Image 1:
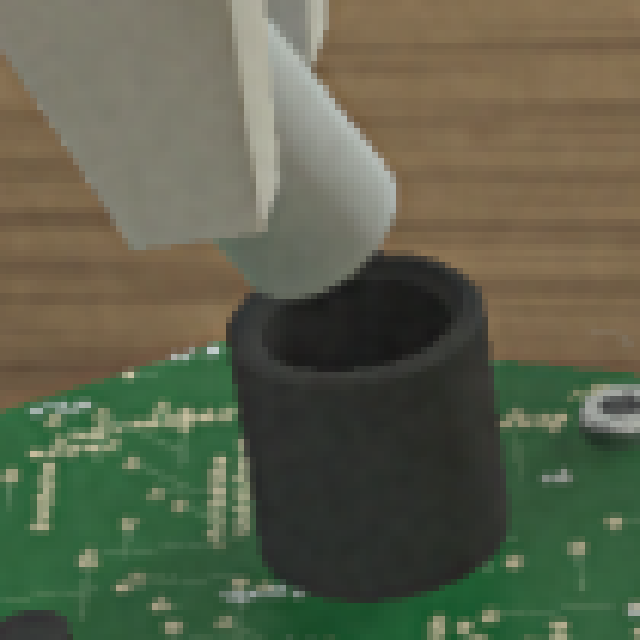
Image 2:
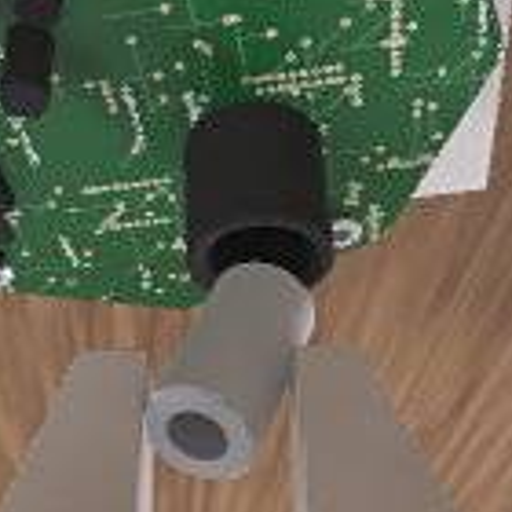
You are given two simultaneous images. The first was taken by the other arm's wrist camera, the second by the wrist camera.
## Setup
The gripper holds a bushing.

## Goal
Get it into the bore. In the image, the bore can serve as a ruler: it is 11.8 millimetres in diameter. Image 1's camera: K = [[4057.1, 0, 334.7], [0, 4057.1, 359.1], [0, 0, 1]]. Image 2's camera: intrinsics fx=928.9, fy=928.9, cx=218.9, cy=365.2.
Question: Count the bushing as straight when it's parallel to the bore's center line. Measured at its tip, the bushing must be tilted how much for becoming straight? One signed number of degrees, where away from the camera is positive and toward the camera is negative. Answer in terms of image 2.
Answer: -21.7°
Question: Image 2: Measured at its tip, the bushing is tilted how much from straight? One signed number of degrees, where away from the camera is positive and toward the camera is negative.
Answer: +21.7°
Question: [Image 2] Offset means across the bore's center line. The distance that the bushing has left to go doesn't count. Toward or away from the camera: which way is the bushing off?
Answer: Toward the camera
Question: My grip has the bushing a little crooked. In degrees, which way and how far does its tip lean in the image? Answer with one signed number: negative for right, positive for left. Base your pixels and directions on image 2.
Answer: -19.3°
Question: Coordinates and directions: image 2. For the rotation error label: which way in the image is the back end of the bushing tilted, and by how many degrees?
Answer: Left, 19.3°
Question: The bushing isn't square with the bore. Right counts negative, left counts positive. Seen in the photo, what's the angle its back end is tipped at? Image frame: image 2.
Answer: 19.3°
